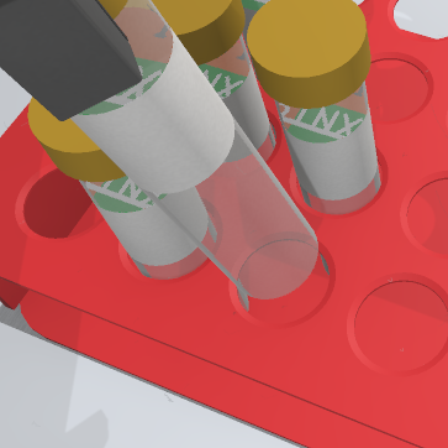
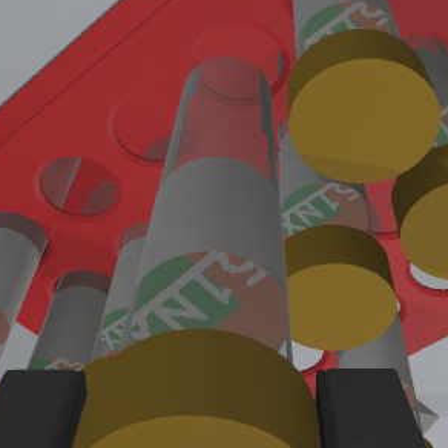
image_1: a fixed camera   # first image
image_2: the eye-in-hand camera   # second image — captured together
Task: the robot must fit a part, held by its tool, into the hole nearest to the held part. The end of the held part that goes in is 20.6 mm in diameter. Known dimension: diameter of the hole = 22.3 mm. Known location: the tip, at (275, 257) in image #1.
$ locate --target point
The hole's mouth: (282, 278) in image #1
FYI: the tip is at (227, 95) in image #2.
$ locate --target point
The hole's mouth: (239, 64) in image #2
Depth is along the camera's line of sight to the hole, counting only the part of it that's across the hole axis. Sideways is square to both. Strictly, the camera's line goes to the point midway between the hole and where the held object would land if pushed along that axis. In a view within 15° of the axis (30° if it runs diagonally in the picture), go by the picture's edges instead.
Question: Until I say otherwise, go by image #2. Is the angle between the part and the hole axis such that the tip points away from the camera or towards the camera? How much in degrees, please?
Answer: 10° away
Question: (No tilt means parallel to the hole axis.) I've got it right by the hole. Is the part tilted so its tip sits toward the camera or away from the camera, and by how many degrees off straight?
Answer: Tip away from the camera, 10°
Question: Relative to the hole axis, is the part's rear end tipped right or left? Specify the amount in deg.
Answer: 1° right
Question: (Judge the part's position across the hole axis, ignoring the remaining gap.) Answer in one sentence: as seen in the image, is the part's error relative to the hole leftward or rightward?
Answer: Its error is leftward.
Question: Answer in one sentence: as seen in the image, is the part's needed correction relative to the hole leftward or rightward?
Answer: Its needed correction is rightward.
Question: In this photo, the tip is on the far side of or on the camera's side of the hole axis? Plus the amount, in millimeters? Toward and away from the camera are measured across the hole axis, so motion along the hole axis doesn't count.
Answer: 0.4 mm to the far side
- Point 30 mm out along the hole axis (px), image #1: (258, 215)
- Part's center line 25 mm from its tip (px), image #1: (232, 206)
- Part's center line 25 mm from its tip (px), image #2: (223, 144)
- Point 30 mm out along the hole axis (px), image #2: (232, 134)
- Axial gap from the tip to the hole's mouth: 14.5 mm
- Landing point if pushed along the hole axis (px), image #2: (230, 65)
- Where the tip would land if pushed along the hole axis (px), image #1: (286, 285)
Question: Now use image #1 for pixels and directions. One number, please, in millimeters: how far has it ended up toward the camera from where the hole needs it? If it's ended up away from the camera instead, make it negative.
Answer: +2.1 mm
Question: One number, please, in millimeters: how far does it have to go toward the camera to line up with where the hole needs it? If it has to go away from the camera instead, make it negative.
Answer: -2.1 mm
